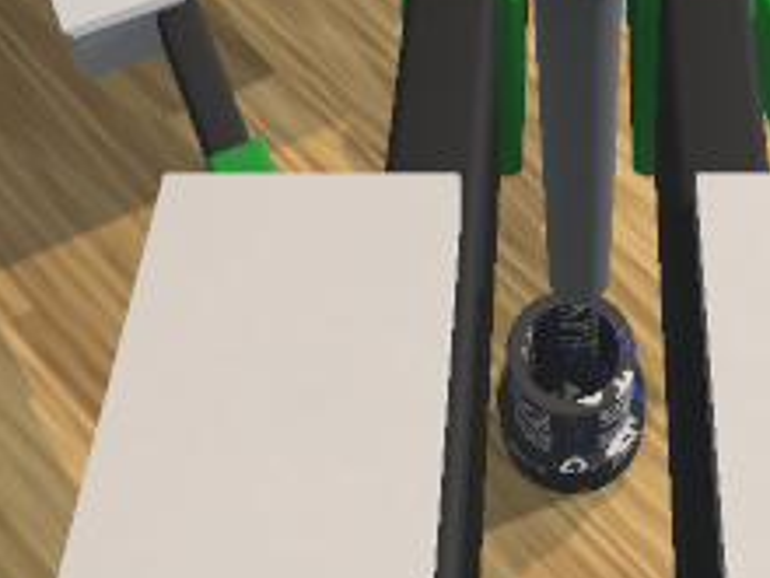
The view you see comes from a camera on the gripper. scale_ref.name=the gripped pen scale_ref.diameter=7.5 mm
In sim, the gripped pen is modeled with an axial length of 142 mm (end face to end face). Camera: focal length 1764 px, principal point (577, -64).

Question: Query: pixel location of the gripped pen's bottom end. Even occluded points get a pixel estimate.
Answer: (579, 308)

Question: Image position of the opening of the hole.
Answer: (571, 351)

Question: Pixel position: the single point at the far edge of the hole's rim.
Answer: (571, 304)

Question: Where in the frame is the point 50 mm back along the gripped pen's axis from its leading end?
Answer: (578, 163)

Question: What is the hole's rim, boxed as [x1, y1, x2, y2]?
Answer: [522, 304, 619, 400]

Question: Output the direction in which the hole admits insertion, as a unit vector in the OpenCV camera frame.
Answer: [0.00, 0.49, 0.87]

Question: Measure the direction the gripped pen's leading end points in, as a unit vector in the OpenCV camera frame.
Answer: [0.00, 0.48, 0.88]

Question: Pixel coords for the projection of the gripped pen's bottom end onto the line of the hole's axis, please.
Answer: (571, 322)

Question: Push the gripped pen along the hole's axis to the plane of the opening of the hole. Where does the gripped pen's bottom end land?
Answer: (579, 337)

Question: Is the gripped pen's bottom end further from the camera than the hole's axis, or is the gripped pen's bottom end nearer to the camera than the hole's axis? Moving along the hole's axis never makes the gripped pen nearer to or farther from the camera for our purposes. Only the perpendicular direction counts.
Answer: Further

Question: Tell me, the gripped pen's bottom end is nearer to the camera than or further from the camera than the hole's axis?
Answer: Further
